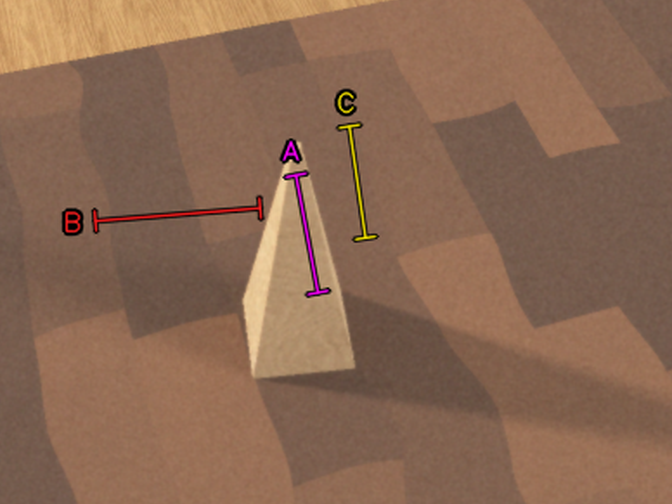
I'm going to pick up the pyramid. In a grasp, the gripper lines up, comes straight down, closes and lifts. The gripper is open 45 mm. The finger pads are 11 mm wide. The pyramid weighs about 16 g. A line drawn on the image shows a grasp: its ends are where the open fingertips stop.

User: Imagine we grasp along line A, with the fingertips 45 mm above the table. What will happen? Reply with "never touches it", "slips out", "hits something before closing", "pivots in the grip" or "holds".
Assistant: holds
